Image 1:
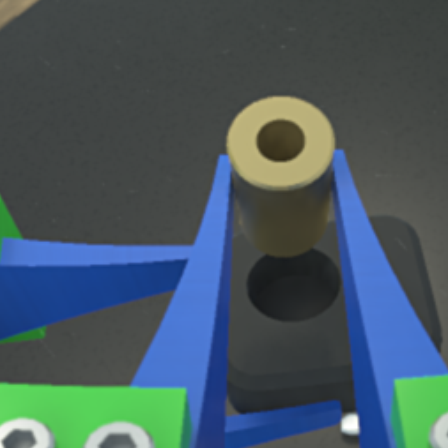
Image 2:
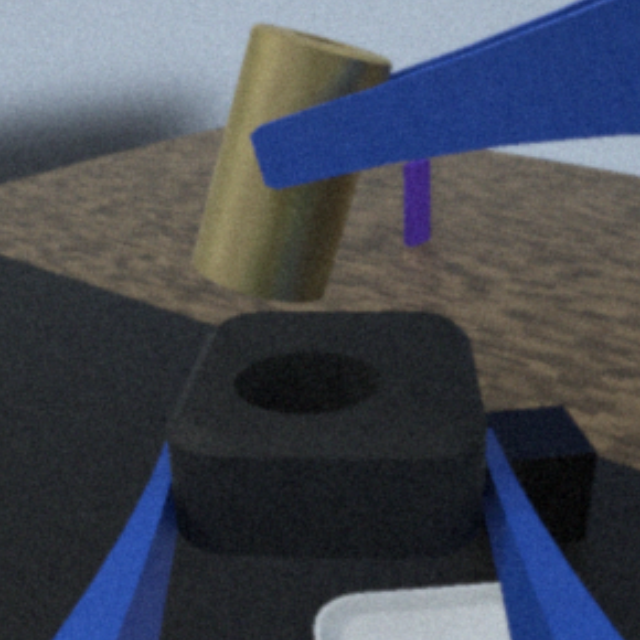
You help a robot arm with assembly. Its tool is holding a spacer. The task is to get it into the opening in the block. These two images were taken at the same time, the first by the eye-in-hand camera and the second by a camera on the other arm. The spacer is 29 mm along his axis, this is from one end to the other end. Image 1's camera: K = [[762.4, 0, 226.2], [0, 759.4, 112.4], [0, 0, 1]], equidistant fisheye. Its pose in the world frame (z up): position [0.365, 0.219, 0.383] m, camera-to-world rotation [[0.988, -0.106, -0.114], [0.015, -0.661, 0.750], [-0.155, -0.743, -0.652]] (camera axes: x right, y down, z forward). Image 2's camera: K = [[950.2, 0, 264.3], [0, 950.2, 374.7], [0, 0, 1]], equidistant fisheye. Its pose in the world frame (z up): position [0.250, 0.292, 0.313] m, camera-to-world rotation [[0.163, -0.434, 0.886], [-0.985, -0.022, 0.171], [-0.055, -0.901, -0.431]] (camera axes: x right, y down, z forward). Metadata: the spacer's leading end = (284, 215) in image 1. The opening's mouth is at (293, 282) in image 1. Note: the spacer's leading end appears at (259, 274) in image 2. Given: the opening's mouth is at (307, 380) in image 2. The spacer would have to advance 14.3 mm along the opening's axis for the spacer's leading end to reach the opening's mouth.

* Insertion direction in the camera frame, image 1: [0.14, 0.74, 0.66]
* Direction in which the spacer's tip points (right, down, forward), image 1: [0.08, 0.52, 0.85]
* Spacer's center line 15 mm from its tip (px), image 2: (291, 157)
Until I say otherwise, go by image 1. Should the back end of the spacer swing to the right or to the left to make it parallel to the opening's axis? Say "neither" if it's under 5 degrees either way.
neither
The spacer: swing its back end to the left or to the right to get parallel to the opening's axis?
Left
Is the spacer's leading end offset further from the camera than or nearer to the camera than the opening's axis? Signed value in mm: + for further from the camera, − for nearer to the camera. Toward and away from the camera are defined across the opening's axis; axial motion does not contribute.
5.4
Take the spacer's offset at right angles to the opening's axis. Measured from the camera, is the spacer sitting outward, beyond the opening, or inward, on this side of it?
Outward
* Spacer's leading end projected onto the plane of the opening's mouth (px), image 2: (264, 381)
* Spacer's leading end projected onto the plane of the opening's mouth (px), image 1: (289, 261)
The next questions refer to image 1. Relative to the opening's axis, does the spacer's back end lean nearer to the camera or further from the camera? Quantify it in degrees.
17 degrees nearer
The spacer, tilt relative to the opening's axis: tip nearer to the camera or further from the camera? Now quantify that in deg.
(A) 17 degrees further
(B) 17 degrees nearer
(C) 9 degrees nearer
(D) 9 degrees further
A
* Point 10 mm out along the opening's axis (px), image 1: (289, 251)
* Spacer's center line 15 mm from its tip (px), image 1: (282, 181)
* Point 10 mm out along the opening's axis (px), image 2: (304, 306)
